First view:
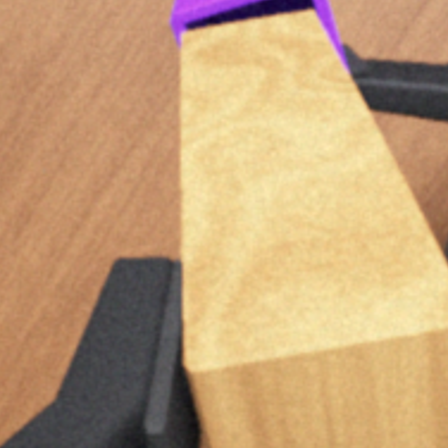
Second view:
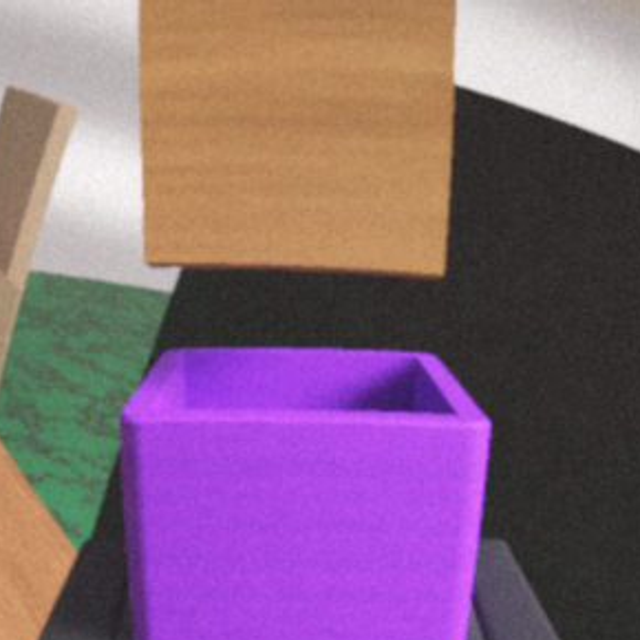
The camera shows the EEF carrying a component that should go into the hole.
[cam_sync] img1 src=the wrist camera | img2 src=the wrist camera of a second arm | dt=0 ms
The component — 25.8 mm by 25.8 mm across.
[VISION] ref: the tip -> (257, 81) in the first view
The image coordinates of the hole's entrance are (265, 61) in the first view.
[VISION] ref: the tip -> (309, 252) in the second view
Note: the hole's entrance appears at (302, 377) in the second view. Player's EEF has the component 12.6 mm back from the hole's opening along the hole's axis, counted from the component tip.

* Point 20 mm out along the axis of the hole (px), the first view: (268, 94)
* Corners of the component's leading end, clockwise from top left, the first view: (183, 34), (311, 12), (326, 128), (206, 149)
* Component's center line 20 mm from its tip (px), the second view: (312, 56)
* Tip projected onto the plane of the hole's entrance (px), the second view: (307, 373)
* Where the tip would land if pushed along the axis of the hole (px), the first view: (255, 62)

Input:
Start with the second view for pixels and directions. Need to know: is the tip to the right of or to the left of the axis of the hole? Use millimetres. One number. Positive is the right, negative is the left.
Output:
0

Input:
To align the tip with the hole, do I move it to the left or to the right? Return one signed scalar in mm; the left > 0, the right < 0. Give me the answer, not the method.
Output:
0

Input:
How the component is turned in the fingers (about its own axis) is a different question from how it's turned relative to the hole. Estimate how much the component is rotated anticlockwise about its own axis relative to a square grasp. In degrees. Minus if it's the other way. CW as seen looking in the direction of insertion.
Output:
7.5

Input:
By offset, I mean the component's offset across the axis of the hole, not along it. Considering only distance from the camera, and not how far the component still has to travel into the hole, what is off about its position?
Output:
It is too far from the camera

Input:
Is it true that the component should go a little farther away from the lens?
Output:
No

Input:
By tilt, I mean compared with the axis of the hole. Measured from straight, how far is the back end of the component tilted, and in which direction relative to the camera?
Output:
3.3°, toward the camera

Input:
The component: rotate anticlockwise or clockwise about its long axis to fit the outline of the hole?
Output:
Anticlockwise

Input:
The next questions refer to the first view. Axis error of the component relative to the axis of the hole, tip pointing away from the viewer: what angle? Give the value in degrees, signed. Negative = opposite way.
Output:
0.9

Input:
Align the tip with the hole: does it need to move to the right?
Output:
Yes
